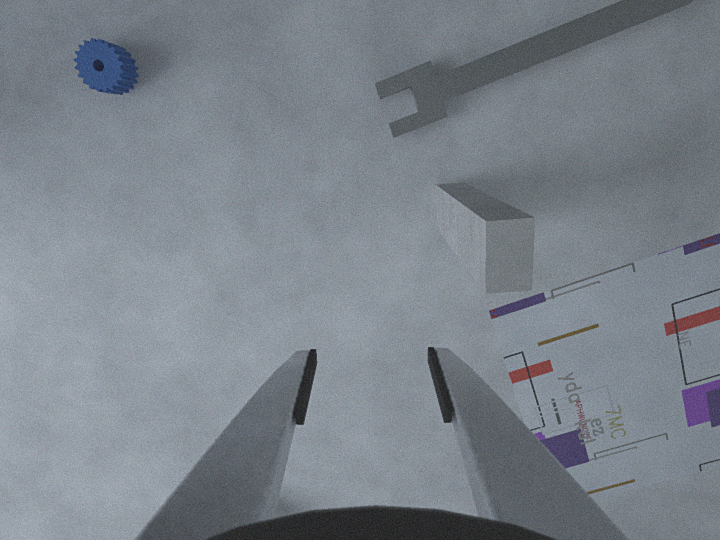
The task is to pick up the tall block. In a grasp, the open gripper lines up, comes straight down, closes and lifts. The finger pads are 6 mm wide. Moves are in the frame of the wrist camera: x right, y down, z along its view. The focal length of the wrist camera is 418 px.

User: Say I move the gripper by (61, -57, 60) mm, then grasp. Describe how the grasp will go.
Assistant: It's held firmly, and lifts cleanly.

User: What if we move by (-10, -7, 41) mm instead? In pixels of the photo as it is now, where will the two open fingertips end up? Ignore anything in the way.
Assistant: (304, 323) and (391, 321)

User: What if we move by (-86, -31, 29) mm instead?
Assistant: (126, 269) and (217, 267)
